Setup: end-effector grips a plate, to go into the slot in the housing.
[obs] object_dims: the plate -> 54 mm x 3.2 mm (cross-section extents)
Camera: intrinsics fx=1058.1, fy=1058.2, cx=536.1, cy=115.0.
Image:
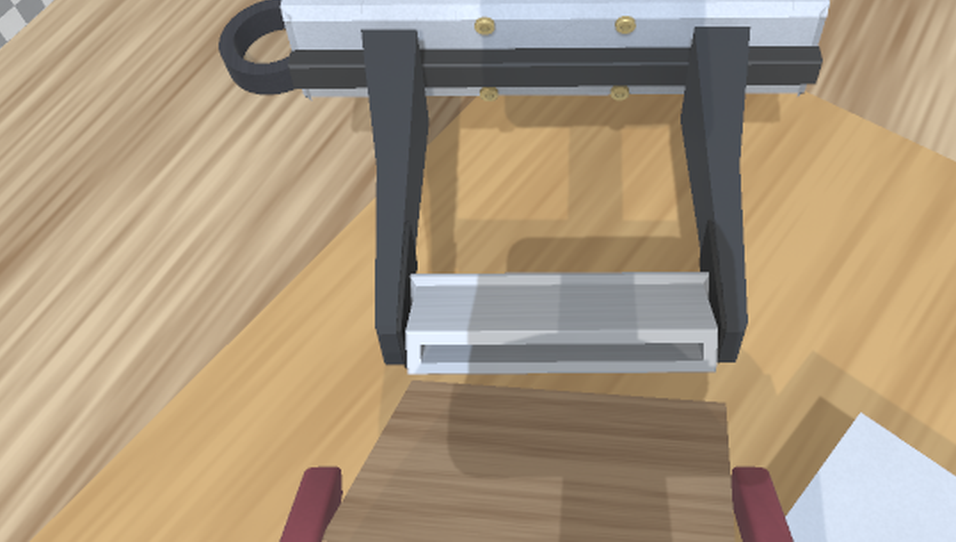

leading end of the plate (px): [565, 399]
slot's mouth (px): [561, 353]
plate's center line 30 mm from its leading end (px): [541, 495]
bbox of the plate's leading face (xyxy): [412, 379, 725, 419]
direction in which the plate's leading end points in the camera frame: [0.14, -0.20, 0.97]
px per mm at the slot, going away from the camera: 4.6
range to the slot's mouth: 21.0 cm
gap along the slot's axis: 22.8 mm
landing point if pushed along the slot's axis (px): [562, 333]

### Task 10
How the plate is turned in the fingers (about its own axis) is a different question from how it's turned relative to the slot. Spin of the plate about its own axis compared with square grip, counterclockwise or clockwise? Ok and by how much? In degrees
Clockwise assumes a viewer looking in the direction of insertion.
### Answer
0 deg

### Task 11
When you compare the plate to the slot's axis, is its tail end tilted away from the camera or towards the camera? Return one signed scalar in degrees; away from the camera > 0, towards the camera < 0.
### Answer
-6

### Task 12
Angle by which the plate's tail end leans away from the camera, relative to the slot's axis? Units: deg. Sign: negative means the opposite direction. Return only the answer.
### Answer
-6

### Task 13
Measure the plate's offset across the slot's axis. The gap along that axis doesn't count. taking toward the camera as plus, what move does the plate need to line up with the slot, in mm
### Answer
-4.1 mm

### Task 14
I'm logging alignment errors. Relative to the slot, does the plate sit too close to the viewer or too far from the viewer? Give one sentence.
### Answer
It sits too close to the viewer.

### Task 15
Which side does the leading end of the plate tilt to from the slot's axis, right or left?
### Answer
right

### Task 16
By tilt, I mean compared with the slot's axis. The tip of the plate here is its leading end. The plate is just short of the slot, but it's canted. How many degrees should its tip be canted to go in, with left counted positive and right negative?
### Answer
+8°
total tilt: 10 deg
